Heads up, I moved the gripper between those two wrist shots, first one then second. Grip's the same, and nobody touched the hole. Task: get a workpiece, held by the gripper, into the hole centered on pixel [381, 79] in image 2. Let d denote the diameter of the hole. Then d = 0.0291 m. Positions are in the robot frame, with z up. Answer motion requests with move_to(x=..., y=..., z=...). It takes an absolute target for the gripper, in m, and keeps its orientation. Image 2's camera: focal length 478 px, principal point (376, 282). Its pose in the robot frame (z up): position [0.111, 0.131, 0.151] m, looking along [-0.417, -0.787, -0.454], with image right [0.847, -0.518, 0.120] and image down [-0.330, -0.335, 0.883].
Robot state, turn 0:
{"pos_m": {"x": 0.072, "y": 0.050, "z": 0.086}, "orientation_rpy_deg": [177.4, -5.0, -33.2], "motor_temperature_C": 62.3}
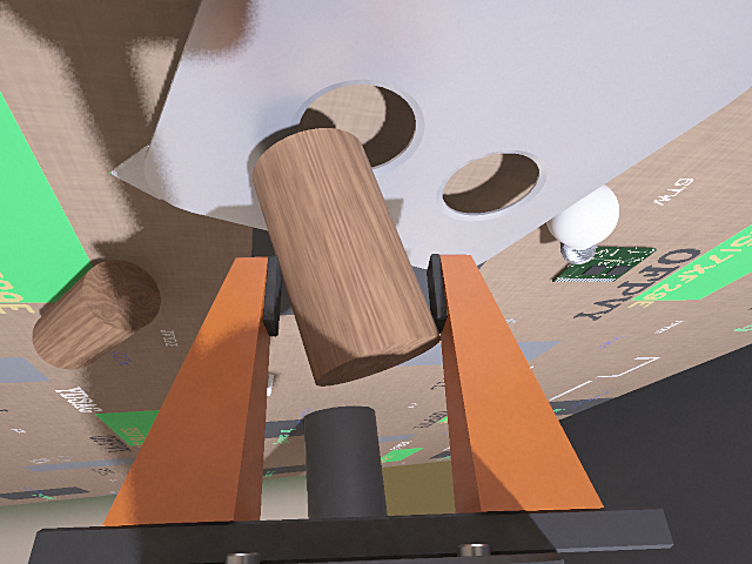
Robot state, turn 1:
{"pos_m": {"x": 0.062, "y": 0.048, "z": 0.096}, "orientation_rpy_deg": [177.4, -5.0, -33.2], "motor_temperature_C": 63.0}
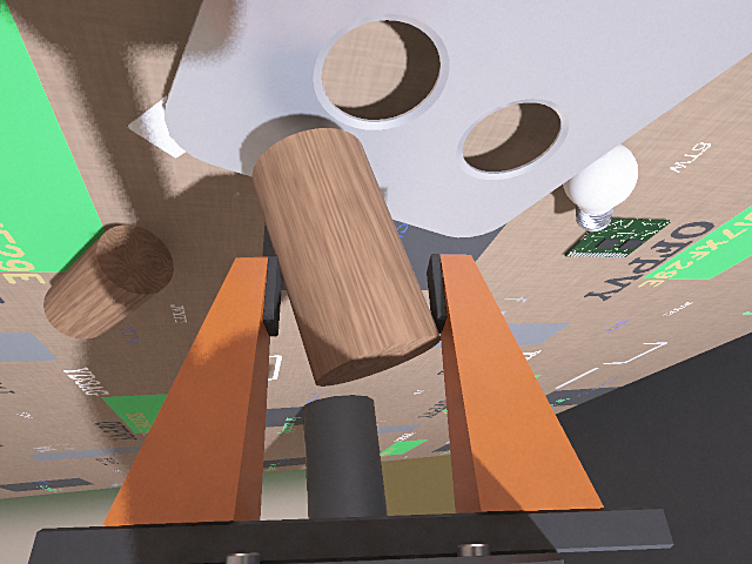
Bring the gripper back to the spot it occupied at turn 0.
move_to(x=0.072, y=0.050, z=0.086)
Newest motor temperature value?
63.0 C
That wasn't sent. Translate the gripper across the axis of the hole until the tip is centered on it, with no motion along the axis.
move_to(x=0.086, y=0.049, z=0.096)
